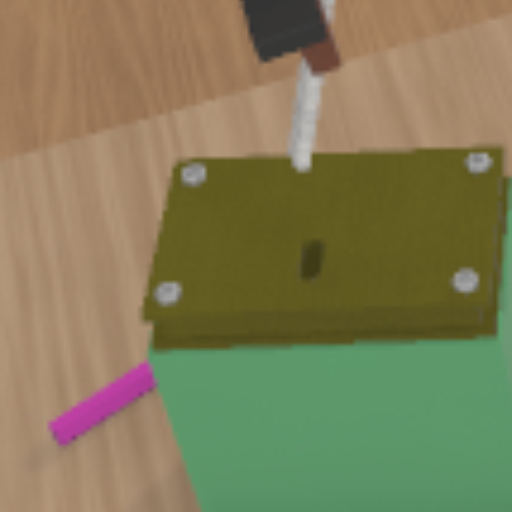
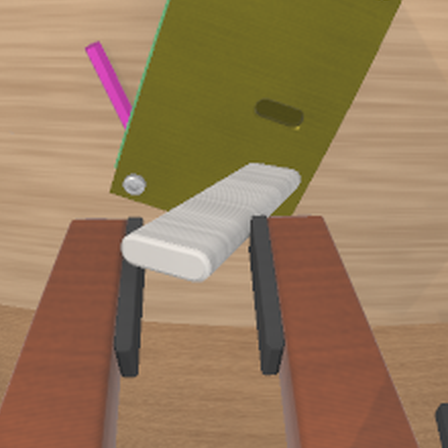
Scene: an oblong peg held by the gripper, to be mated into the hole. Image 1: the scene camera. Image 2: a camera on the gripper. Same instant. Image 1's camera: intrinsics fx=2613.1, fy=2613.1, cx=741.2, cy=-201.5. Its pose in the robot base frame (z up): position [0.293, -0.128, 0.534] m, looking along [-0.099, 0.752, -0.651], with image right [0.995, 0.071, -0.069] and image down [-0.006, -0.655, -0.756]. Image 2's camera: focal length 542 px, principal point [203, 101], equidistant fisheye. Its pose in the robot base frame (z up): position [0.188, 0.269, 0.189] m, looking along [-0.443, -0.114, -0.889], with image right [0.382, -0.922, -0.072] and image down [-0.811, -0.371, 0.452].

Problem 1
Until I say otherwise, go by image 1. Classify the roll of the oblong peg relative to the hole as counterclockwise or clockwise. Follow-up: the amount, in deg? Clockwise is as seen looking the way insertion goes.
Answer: Counterclockwise, 18 degrees
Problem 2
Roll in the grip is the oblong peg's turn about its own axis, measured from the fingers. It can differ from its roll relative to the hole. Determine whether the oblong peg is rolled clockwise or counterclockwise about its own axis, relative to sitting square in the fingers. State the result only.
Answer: Clockwise
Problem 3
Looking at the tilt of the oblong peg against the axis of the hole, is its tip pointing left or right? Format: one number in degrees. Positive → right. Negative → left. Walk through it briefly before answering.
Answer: Tip at [298, 161]
20 mm back along its center line: [310, 77]
If it were straight, that would be at [281, 98]
The difference has a component of 33.9 px right
At about 4.75 px/mm, that's 33.9 / 4.75 = 7.1 mm
Its tail end leans asin(7.1 / 20) = 21° that way, so its tip points left
Answer: -21
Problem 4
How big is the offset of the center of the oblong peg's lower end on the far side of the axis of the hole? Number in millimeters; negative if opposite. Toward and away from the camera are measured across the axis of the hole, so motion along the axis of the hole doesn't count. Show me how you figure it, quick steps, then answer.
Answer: Image 1: tip at [298, 161], hole at [310, 258]
Image 2: tip at [272, 175], hole at [279, 114]
Let g be the gap along the axis, d the offset away from image 1's camera, and s the offset to the right in image 1
s ≈ 3.1 mm
In image 1 it looks 21.0 mm out along the axis: 0.66 g + 0.75 d = 21.0
In image 2 it looks -2.3 mm across the axis (right is positive): -0.99 d + 0.16 s = -2.3
Solving: g = 28.6 mm, d = 2.8 mm
Answer: 2.8
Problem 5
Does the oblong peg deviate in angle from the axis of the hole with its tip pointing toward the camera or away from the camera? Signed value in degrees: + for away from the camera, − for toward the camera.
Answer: -19
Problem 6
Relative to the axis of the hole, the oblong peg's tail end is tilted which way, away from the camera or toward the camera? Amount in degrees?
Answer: Away, 19 degrees
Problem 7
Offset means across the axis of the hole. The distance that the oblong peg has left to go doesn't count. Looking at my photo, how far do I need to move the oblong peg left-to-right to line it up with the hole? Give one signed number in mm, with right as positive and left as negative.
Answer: -3.1 mm
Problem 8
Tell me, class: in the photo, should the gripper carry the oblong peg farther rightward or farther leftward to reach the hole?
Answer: It should carry it farther leftward.
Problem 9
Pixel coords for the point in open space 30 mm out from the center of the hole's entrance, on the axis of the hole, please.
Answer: [286, 170]
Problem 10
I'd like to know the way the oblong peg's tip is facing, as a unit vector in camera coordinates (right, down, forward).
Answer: [-0.18, 0.94, 0.28]
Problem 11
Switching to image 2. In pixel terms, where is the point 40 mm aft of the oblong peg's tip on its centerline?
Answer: [179, 247]
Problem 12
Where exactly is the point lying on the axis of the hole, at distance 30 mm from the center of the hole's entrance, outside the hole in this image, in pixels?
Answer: [287, 194]
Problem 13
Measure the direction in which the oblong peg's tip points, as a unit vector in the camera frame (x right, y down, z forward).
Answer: [0.37, -0.07, 0.93]
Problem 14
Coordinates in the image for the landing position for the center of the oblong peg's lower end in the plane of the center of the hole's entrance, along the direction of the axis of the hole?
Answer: [267, 102]
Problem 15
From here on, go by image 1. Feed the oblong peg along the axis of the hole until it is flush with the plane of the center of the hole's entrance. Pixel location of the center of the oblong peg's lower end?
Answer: [321, 245]
